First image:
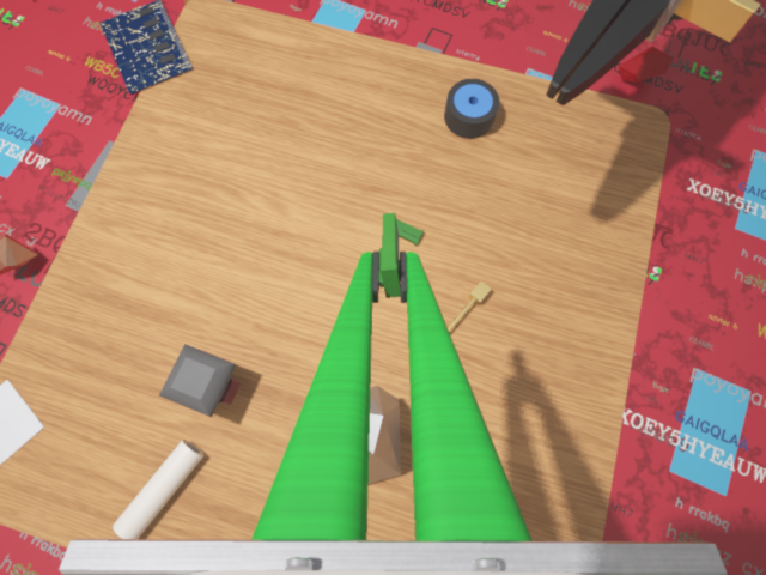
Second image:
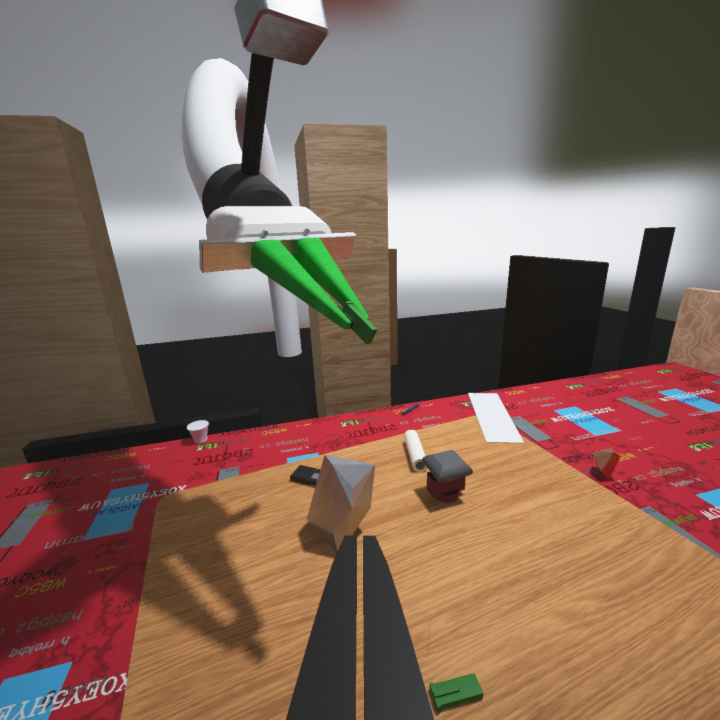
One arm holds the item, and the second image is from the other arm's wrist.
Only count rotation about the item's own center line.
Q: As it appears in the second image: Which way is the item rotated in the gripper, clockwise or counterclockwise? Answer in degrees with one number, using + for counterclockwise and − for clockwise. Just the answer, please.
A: -8

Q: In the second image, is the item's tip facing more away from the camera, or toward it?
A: Toward

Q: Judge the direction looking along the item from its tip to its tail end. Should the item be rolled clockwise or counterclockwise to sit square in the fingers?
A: Counterclockwise
